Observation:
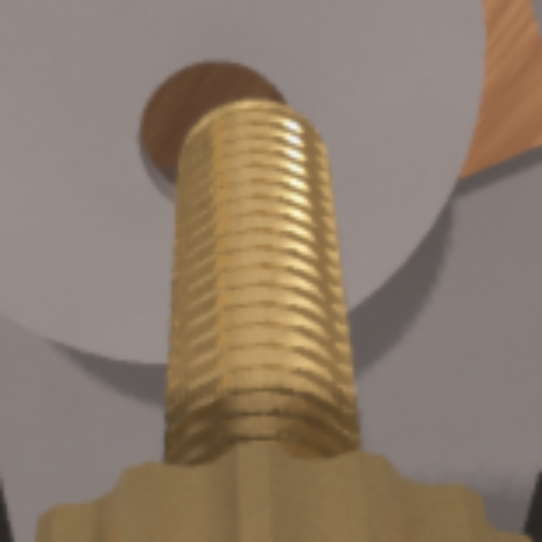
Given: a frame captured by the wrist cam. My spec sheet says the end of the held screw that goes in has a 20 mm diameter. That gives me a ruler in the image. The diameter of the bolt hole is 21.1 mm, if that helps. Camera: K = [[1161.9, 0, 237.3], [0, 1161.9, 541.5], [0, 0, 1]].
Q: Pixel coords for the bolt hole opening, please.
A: (217, 142)
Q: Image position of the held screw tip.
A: (253, 168)
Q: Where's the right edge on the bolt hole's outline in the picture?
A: (296, 142)
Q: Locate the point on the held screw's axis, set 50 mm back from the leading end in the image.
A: (262, 435)
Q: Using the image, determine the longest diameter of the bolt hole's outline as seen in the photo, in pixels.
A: 158 px
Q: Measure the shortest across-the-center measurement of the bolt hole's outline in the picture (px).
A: 155 px
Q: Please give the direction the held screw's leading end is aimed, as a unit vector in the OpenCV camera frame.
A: [-0.01, -0.75, 0.67]
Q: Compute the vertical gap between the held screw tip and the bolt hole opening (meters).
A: 0.0086 m
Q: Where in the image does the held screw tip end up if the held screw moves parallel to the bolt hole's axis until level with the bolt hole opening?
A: (252, 143)
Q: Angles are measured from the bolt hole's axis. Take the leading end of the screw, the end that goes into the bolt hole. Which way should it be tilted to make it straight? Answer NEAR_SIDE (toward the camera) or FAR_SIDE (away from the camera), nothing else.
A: FAR_SIDE
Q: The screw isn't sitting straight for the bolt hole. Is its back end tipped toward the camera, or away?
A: Away
